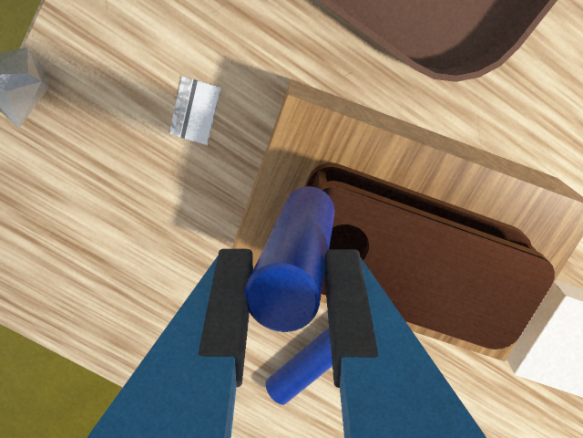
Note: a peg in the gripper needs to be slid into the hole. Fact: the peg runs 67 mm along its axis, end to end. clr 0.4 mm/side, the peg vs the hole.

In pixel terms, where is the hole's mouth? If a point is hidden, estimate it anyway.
x=344, y=246
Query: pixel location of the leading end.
x=309, y=210
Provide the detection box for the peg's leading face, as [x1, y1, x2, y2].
[287, 188, 331, 231]
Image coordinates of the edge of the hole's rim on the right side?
x=369, y=244
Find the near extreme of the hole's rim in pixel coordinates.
x=342, y=224
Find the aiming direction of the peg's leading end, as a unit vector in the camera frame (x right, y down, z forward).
[0.12, -0.31, 0.94]
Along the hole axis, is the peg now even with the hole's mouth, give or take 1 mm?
No
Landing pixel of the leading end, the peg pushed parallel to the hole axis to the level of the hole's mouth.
x=309, y=199
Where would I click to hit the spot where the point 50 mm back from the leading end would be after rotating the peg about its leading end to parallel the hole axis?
x=310, y=284
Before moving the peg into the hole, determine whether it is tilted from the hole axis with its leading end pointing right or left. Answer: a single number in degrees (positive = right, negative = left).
5
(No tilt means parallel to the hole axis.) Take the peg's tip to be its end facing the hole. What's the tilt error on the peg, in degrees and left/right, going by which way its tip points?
5° right
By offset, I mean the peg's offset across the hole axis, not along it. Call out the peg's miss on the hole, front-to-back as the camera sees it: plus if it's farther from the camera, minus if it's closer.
-19.5 mm
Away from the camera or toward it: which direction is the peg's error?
Toward the camera.
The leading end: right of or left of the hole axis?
Left
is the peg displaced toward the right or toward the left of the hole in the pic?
toward the left
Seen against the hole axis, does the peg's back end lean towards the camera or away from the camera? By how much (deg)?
Towards, 5 deg
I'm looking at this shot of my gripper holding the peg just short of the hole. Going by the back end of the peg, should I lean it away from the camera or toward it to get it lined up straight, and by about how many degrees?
Away from the camera, 5°
